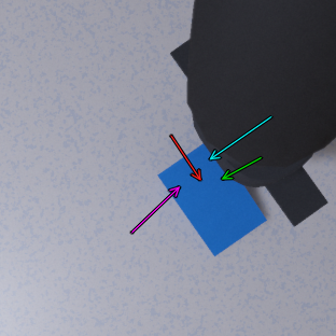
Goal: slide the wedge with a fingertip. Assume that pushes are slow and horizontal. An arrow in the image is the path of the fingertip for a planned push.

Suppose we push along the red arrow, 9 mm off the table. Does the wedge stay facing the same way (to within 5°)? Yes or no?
Yes
